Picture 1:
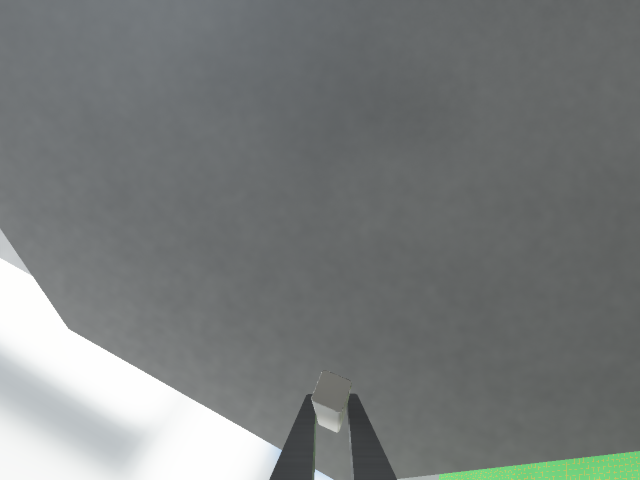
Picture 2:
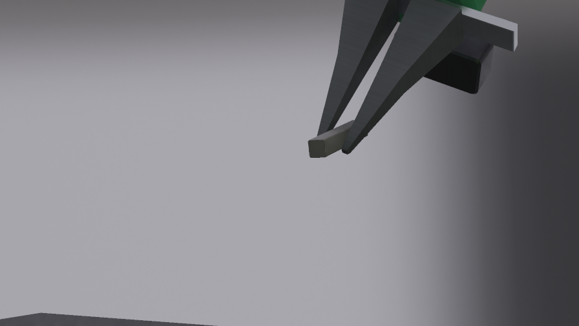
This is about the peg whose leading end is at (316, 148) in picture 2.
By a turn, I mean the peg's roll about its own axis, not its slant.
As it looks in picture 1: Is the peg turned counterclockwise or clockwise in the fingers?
clockwise
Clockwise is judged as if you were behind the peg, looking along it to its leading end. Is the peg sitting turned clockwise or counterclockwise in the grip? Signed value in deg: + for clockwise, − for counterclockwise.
23
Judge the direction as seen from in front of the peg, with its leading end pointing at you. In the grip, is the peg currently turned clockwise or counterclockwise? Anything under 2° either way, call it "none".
counterclockwise
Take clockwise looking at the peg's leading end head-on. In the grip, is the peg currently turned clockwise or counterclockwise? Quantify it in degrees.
counterclockwise, 23°
